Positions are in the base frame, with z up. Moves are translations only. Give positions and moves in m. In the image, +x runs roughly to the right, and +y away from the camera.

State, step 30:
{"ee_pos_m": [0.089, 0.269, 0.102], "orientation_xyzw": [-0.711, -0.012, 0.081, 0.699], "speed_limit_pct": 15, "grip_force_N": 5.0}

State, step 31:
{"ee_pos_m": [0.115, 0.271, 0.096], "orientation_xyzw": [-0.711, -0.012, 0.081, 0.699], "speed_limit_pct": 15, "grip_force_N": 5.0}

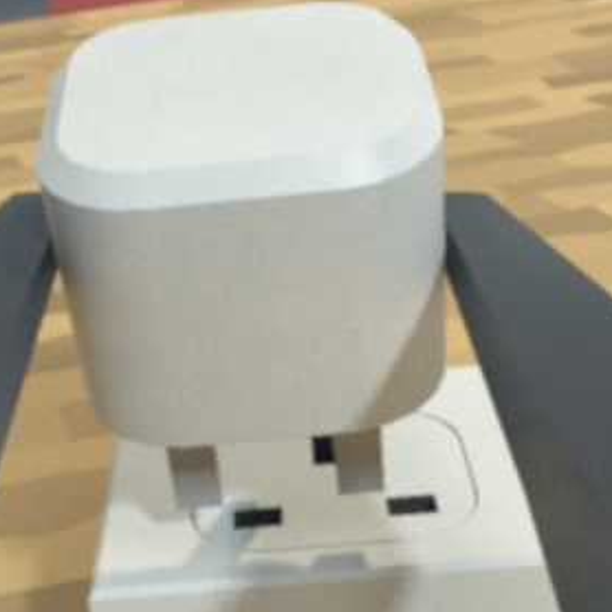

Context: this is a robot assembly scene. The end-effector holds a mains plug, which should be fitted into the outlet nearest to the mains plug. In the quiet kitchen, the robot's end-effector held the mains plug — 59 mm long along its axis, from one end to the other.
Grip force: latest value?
5.0 N

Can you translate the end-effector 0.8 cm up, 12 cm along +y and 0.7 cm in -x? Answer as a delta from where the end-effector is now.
[-0.007, 0.120, 0.008]

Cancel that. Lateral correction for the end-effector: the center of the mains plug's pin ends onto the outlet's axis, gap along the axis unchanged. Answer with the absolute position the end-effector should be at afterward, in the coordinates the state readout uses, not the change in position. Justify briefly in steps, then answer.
Now at [0.115, 0.271, 0.096]
Move by [0.007, 0.006, 0.000]
x: 0.115 + 0.007 = 0.122
y: 0.271 + 0.006 = 0.277
z: 0.096 + 0.000 = 0.096
=> [0.122, 0.277, 0.096]
